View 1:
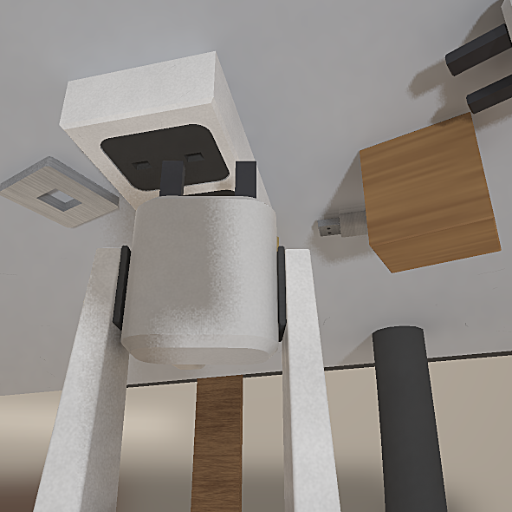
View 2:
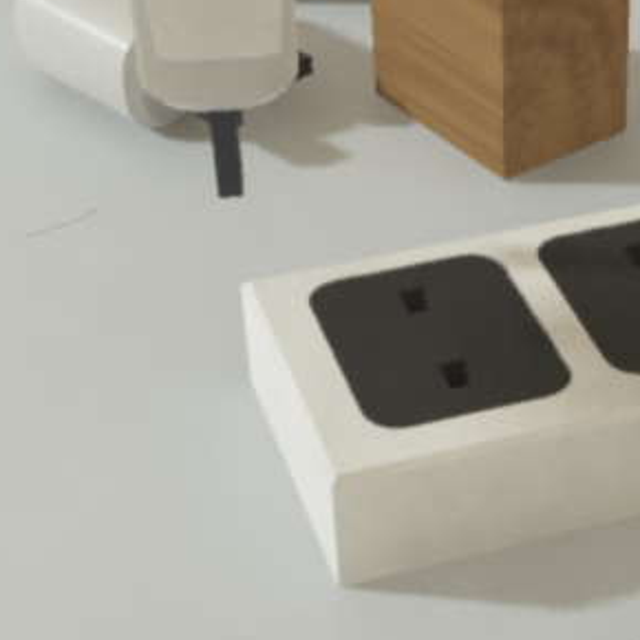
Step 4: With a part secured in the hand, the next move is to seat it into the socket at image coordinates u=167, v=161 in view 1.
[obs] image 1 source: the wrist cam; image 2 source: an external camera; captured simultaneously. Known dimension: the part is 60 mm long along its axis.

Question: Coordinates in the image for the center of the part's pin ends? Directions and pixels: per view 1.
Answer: (210, 163)
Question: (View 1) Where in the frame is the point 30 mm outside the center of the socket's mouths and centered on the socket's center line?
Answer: (161, 229)
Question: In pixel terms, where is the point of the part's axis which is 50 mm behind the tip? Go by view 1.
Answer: (202, 320)
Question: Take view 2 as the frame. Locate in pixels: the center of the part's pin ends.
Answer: (231, 153)
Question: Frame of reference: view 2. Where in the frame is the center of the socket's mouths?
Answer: (436, 336)
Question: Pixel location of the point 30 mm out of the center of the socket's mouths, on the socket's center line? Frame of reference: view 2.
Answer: (431, 179)
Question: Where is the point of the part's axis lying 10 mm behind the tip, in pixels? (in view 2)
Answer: (225, 99)
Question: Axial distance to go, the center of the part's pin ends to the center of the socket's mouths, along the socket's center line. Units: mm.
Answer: 25 mm
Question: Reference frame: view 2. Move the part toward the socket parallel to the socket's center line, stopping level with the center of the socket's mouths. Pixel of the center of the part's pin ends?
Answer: (244, 279)
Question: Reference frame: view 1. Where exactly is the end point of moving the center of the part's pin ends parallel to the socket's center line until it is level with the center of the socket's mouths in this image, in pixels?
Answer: (213, 101)
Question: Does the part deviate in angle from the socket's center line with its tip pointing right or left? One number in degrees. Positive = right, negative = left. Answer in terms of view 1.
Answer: 0.1
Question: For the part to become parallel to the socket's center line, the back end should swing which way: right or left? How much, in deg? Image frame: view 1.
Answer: Right, 0.1 degrees
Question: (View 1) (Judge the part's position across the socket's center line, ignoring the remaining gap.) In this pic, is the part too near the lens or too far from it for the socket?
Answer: Too near
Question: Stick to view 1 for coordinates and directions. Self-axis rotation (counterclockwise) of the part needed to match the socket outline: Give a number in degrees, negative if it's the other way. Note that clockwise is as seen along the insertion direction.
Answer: 13.4
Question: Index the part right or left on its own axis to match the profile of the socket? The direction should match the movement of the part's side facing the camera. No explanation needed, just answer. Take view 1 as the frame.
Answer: Left
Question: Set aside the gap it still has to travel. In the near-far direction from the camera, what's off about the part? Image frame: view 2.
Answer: It's too far from the camera.
